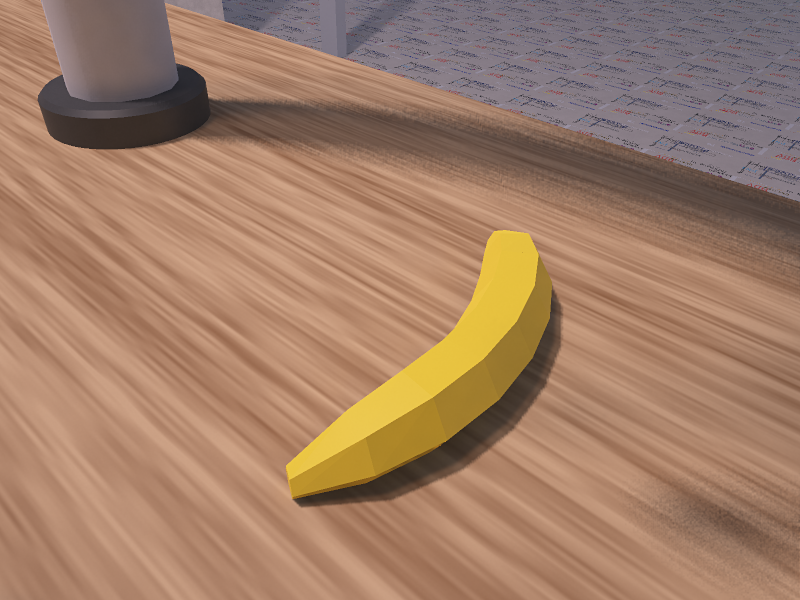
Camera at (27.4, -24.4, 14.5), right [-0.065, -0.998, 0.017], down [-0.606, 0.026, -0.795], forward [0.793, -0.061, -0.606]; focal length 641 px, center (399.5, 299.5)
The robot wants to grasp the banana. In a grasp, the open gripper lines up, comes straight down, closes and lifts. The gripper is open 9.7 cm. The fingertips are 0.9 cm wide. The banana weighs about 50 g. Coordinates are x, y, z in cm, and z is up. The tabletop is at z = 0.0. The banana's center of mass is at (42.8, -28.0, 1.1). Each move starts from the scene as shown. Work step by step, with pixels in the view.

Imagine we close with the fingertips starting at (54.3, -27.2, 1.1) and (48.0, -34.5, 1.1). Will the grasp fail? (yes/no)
Open fingertips: (416, 176) and (616, 246)
Their height above the table: 1.1 cm
Way in: clear.
Between the pads: nothing. They close 1.2 cm to the side of it.
Answer: yes

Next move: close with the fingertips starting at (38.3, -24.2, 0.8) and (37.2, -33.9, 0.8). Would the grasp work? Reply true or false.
Open fingertips: (356, 461) and (729, 480)
Their height above the table: 0.8 cm
Way in: a finger hits the banana at (355, 425).
Answer: false
